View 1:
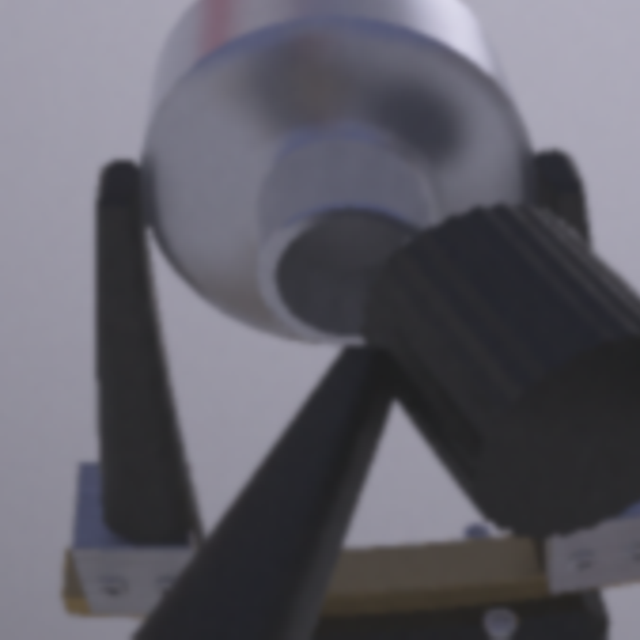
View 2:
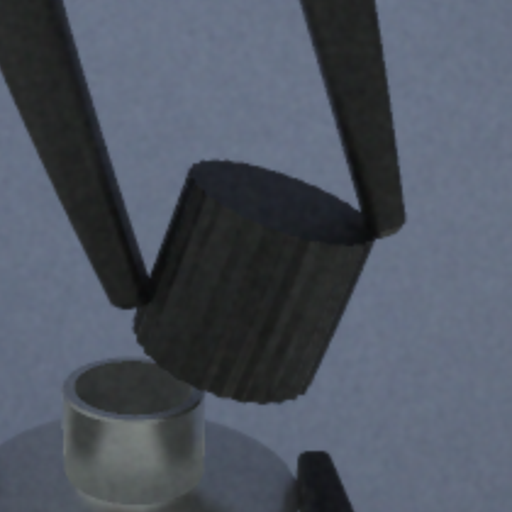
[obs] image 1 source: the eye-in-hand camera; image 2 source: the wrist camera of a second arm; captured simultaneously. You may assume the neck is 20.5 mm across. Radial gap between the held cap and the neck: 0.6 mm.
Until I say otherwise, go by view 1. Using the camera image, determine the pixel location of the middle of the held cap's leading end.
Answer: (475, 303)

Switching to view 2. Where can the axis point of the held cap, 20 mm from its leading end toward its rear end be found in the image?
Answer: (272, 228)

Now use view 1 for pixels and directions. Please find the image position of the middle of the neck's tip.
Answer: (351, 279)

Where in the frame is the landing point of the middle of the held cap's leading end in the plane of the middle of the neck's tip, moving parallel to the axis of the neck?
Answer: (465, 270)

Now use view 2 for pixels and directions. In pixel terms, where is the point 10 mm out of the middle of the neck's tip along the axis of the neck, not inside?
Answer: (132, 325)

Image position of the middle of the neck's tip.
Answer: (133, 386)

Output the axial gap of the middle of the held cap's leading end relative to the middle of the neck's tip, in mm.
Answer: 6.5 mm

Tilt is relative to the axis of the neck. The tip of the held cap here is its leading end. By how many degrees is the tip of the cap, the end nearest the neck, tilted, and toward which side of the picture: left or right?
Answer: 18° to the left

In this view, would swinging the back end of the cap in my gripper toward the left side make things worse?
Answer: No

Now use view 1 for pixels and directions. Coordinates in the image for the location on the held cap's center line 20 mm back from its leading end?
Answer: (574, 415)

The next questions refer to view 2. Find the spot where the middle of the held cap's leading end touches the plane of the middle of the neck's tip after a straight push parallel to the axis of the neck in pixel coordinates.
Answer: (221, 388)

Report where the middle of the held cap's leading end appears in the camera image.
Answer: (222, 349)

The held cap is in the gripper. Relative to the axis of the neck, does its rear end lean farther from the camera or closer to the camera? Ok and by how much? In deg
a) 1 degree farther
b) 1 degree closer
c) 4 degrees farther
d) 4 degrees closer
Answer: d

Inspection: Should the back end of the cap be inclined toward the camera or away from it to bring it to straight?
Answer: The back end should be inclined 4° away from the camera.

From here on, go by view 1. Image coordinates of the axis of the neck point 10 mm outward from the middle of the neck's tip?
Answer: (359, 333)

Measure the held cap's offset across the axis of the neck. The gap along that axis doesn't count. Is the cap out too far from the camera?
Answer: Yes

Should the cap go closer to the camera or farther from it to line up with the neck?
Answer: Closer
